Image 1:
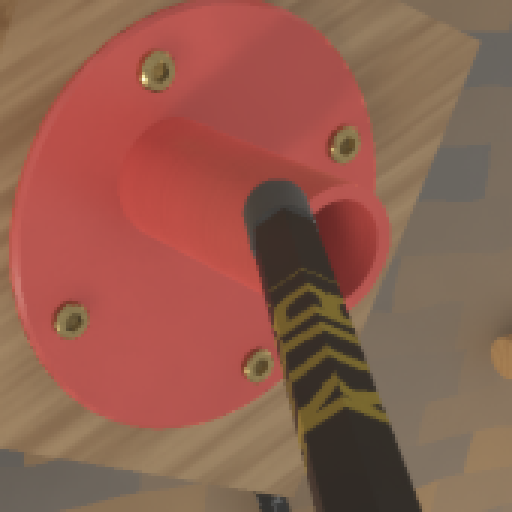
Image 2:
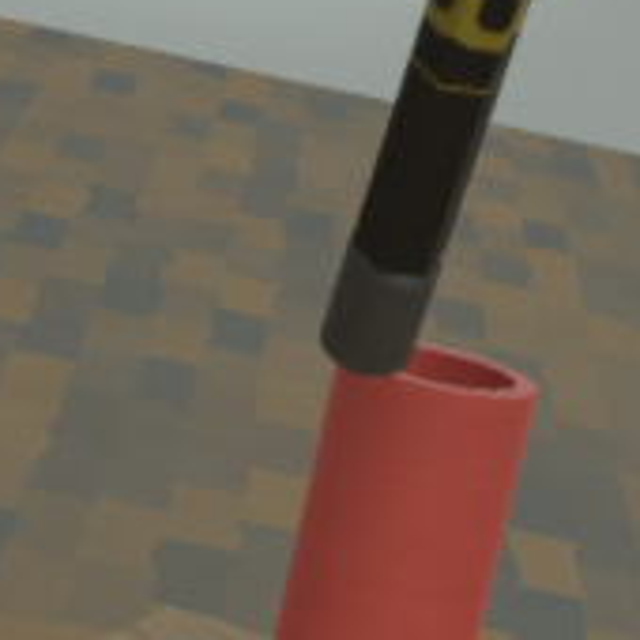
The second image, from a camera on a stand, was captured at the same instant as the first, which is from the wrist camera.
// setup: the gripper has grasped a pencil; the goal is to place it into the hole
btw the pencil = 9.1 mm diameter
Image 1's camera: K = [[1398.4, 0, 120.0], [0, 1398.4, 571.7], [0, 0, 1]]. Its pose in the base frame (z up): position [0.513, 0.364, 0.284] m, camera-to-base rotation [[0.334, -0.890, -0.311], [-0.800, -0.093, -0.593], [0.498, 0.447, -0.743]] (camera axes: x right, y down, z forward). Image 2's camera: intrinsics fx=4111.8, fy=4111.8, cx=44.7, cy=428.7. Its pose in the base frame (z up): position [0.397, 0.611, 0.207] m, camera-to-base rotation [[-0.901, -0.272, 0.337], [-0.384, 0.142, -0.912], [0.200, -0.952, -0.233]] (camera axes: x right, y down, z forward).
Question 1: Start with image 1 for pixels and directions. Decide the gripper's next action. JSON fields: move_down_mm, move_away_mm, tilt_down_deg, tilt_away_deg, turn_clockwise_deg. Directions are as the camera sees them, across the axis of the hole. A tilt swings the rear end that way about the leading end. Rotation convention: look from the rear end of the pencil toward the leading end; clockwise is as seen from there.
{"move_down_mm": 2.2, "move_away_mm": 16.1, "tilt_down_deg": -14, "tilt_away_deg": 27, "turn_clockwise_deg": 0}
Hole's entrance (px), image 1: [335, 253]
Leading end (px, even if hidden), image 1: [275, 209]
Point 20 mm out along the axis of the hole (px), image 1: [425, 294]
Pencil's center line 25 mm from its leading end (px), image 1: [294, 272]
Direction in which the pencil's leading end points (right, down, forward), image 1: [0.00, -0.53, 0.85]
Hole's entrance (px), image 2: [438, 366]
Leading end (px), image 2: [363, 351]
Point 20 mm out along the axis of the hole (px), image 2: [483, 172]
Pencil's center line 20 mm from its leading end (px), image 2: [414, 196]
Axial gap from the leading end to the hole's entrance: 2.8 mm
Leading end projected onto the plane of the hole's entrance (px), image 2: [356, 378]
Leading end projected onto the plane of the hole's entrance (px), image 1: [263, 204]

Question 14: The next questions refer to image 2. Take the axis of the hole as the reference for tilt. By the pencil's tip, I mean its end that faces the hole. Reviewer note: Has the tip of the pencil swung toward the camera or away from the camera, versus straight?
The tip has swung 30° away from the camera.
